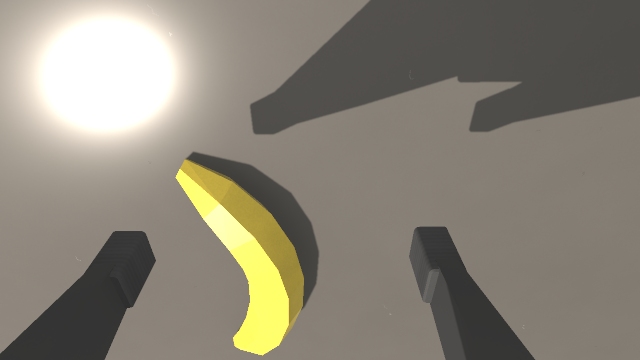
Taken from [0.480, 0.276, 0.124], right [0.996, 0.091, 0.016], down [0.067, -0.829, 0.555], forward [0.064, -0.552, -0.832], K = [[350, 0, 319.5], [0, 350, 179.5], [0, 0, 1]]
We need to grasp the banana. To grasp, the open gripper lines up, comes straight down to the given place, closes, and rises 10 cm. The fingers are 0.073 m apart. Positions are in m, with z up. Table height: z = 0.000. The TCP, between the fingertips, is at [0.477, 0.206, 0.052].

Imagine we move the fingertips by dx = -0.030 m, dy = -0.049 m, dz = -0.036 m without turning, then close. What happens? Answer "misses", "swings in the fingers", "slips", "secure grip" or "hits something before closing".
slips

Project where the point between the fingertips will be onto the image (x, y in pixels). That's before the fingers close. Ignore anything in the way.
[216, 263]

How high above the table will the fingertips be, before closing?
0.016 m
